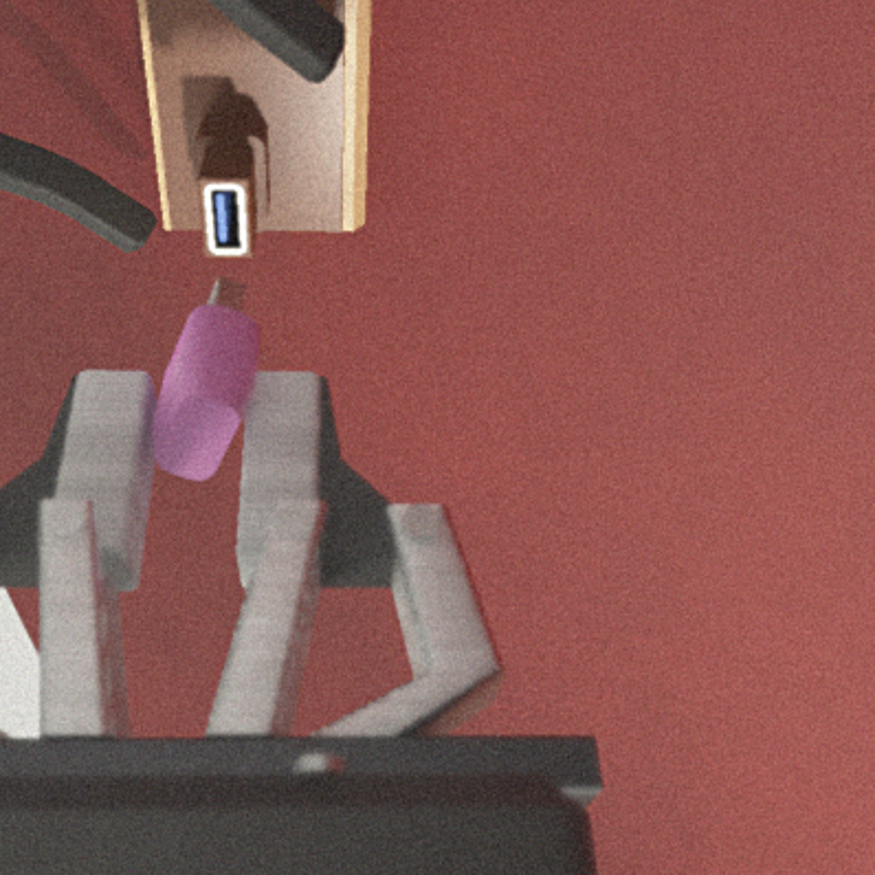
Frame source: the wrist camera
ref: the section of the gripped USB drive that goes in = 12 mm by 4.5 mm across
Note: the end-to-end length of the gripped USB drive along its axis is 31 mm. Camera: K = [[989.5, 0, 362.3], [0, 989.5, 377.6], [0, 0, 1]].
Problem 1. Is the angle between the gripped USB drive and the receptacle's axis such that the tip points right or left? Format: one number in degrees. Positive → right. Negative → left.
0

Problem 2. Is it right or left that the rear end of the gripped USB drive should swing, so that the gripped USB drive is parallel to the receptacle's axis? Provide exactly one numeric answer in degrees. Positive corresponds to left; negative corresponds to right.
0

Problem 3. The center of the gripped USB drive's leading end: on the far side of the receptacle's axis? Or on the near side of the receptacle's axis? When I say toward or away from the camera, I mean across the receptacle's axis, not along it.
near side

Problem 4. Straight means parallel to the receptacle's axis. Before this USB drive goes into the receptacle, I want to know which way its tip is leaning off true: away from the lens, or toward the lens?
Away from the lens

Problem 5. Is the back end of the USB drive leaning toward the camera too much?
Yes

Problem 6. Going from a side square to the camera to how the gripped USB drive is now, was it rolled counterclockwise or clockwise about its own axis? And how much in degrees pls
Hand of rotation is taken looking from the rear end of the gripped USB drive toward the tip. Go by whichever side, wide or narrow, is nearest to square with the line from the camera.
12° clockwise

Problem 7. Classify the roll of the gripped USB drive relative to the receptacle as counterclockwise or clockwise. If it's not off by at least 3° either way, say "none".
clockwise

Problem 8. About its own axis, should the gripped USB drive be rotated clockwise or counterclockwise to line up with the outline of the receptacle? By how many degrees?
24° counterclockwise

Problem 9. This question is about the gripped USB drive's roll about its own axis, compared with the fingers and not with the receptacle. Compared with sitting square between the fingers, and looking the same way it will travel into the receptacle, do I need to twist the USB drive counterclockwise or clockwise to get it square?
counterclockwise

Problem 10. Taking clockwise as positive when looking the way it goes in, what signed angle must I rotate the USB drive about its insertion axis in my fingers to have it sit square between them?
-24°
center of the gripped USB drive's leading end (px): (219, 310)
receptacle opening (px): (226, 220)
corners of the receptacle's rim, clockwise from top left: (209, 189), (238, 189), (241, 249), (214, 249)
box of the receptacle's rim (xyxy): [209, 189, 241, 249]
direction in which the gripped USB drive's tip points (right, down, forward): [-0.02, -0.60, 0.80]
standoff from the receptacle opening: 34 mm
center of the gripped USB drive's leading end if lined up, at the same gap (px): (206, 330)
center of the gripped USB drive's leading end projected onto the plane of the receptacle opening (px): (237, 201)
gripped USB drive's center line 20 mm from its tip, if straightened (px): (206, 393)
